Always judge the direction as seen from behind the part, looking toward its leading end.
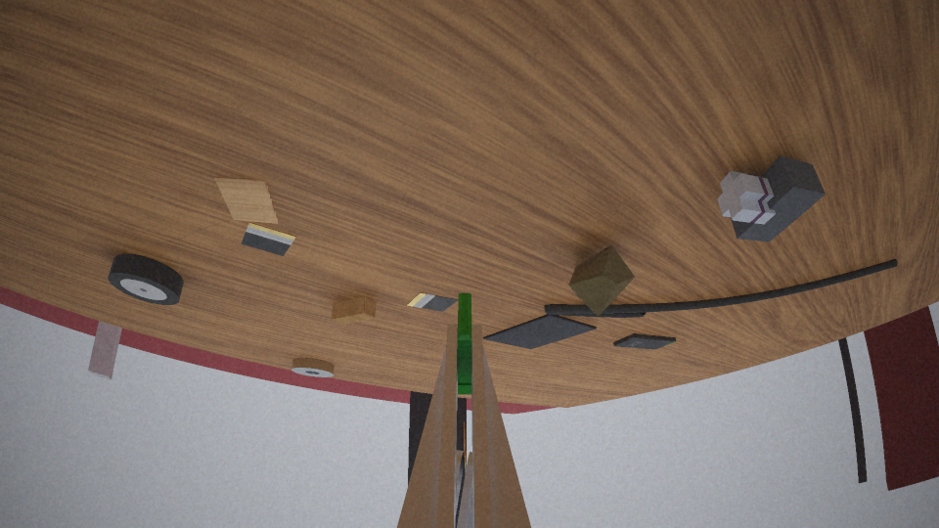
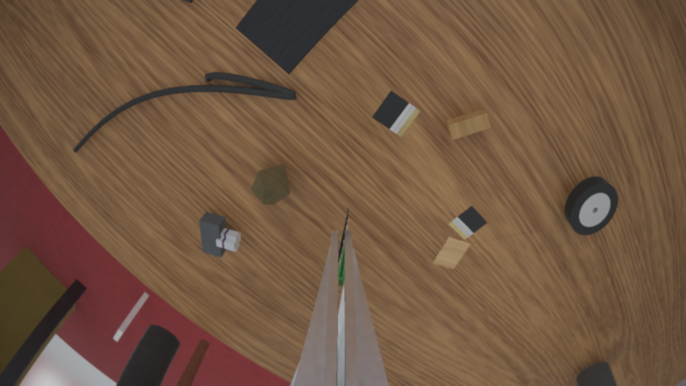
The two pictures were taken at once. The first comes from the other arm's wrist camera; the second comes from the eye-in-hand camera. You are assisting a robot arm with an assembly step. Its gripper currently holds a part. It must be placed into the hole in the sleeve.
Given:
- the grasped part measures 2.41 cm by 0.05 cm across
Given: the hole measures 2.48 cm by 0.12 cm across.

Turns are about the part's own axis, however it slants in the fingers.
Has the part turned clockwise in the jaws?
Yes
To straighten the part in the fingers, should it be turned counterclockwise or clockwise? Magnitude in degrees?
Counterclockwise, 11 deg
